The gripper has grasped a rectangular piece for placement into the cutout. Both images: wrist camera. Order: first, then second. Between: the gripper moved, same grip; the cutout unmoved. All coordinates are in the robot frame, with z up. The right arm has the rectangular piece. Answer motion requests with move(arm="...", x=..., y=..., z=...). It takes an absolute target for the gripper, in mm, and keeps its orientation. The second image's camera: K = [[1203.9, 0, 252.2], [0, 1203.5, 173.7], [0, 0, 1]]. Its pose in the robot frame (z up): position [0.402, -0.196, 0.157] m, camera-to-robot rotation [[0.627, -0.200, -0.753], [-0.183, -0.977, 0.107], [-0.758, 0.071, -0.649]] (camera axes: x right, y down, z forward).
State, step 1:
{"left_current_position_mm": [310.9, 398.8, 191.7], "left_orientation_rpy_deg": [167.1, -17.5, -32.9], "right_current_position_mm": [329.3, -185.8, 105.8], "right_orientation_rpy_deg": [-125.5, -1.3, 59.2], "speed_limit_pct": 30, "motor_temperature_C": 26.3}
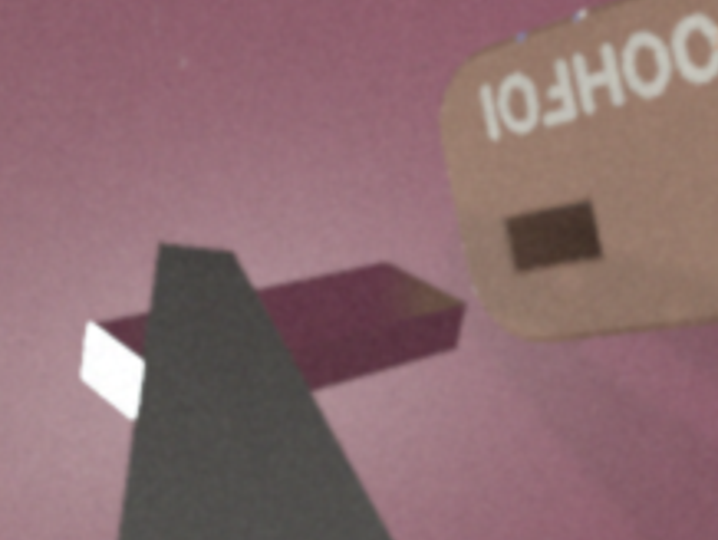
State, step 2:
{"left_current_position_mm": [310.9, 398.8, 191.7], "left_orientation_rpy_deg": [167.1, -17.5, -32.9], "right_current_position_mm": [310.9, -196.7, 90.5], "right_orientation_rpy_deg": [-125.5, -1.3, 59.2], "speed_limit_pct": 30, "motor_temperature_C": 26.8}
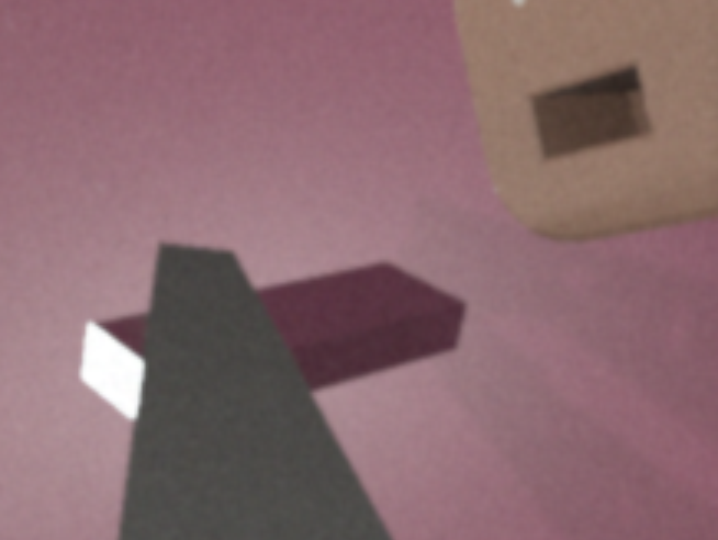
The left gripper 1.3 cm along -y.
move(arm="left", x=310.9, y=385.8, z=191.7)
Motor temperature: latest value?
26.8 C
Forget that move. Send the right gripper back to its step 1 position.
move(arm="right", x=329.3, y=-185.8, z=105.8)
